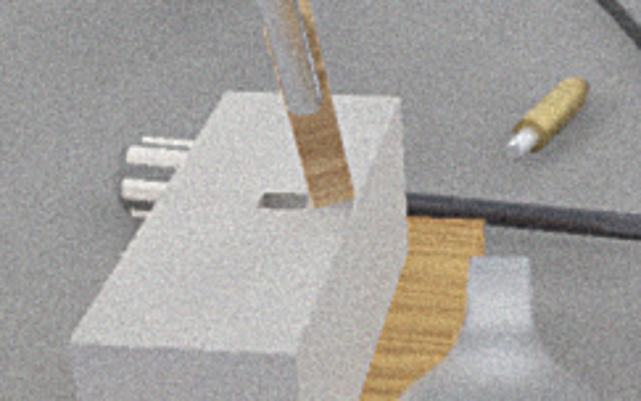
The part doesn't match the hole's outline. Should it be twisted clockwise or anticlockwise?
clockwise

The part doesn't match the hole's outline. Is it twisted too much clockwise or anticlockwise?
anticlockwise

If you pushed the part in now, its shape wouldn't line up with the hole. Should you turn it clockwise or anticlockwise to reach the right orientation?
Turn it clockwise.

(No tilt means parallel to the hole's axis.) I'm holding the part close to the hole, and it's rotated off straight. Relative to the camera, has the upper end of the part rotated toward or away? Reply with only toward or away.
toward

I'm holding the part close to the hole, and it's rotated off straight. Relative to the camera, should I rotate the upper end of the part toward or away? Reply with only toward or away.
away

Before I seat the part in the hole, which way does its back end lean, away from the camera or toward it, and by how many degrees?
Toward the camera, by 17 degrees.

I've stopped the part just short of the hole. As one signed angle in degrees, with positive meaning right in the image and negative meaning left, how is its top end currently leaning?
-7°

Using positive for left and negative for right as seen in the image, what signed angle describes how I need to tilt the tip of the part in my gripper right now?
7°

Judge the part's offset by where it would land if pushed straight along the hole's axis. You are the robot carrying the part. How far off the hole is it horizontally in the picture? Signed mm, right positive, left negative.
+9 mm

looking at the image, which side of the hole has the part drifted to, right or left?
right

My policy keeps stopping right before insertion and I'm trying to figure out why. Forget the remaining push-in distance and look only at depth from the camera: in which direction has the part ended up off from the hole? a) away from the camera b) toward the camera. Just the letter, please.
b
